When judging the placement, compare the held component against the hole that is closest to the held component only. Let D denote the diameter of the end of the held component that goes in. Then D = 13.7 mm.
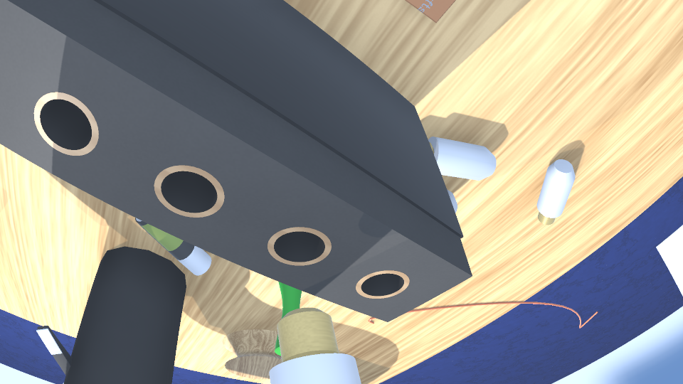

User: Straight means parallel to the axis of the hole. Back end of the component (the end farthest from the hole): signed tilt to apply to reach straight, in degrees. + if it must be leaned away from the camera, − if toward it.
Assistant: -2.5°

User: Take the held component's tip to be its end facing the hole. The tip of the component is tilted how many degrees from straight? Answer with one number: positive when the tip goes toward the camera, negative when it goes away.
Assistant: +2.5°

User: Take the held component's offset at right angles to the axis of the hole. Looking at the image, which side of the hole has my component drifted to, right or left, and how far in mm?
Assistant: Right, 0.7 mm

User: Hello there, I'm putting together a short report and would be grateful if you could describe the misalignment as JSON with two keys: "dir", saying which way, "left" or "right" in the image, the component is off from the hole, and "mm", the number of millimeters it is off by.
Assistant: {"dir": "right", "mm": 0.7}

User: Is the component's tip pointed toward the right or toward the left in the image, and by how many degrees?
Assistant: Toward the left, 7.7°

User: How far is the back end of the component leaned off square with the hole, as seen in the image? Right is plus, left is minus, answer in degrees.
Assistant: 7.7°

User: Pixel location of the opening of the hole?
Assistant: (299, 247)

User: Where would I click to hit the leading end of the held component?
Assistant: (303, 315)

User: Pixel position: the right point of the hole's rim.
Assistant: (325, 247)

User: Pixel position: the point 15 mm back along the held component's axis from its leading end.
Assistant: (313, 372)

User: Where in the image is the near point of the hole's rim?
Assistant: (299, 231)

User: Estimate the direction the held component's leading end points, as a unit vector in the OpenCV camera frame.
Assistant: [-0.20, -0.73, 0.65]

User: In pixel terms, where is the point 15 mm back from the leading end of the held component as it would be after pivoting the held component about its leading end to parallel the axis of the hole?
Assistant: (304, 372)

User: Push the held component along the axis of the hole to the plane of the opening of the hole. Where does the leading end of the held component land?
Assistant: (302, 250)
